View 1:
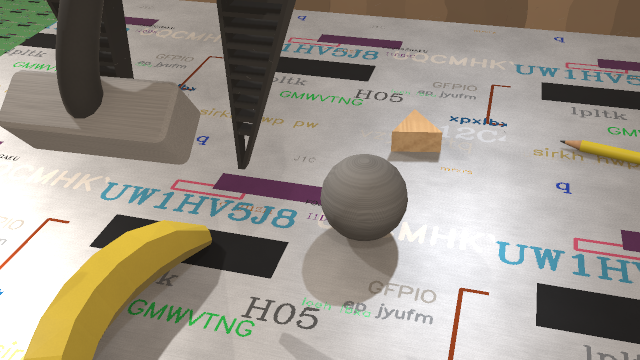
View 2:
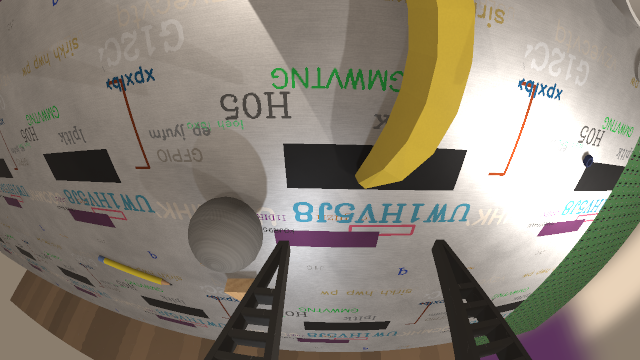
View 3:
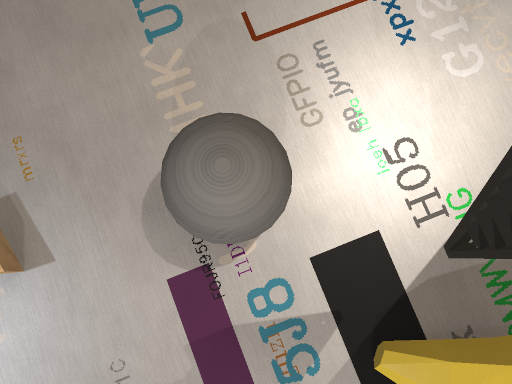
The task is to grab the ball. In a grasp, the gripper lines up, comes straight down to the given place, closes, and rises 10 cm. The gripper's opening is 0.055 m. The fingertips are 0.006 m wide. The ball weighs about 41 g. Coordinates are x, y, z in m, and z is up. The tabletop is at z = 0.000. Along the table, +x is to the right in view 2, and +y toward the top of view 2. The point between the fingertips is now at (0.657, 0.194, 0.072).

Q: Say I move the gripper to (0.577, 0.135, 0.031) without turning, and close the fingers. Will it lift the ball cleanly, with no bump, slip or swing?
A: Yes.

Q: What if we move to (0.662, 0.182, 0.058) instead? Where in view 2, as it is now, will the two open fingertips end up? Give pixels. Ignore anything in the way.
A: (306, 237) and (427, 237)

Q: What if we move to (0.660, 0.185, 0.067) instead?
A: (299, 248) and (430, 247)

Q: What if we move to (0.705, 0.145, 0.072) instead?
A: (390, 303) and (479, 293)

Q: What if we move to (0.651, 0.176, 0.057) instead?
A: (282, 244) and (401, 245)
